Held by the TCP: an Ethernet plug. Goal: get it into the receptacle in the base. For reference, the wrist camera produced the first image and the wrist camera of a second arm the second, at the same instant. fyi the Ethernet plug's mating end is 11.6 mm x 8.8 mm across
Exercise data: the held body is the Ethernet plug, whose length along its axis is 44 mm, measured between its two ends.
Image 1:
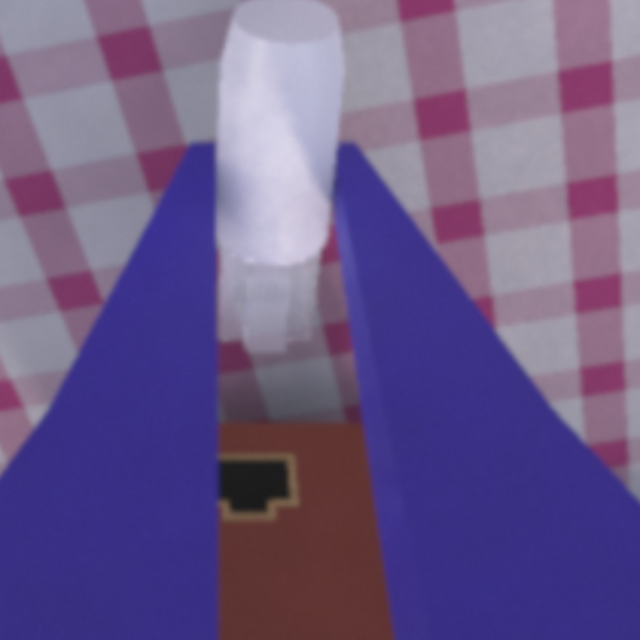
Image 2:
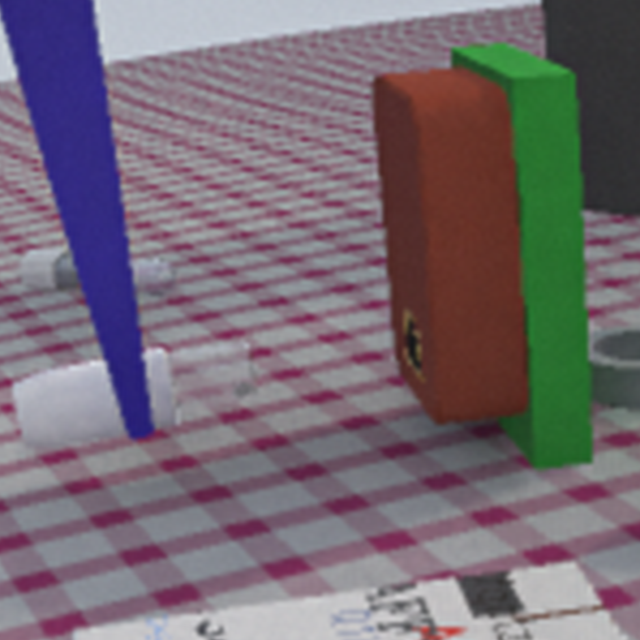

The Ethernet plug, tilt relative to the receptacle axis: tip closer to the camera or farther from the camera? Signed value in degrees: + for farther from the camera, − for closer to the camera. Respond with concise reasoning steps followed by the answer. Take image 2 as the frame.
If it were straight, the Ethernet plug would be seen about 85° from end-on
It's seen about 88° from end-on
Its back end leans 88 - 85 = 3° farther from the camera, so its tip points closer to the camera
So: -3
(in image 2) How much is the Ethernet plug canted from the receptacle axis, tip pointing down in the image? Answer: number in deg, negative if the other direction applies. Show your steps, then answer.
Tip at (252, 370)
30 mm back along its center line: (93, 401)
If it were straight, that would be at (91, 394)
The difference has a component of 7.6 px down in the image
At about 5.4 px/mm, that's 7.6 / 5.4 = 1.4 mm
Its back end leans asin(1.4 / 30) = 3° that way, so its tip points up in the image
So: -3
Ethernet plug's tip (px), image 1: (263, 323)
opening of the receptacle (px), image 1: (247, 479)
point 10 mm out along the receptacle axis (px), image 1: (249, 433)
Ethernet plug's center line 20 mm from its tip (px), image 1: (273, 196)
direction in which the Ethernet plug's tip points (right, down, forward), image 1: [-0.03, 0.86, 0.50]
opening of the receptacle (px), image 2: (412, 347)
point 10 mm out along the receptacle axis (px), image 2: (360, 353)
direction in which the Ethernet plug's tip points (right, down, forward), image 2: [0.98, -0.19, -0.01]
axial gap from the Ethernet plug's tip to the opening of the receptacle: 30.0 mm
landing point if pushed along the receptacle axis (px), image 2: (411, 350)
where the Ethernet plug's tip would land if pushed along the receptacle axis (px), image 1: (256, 474)
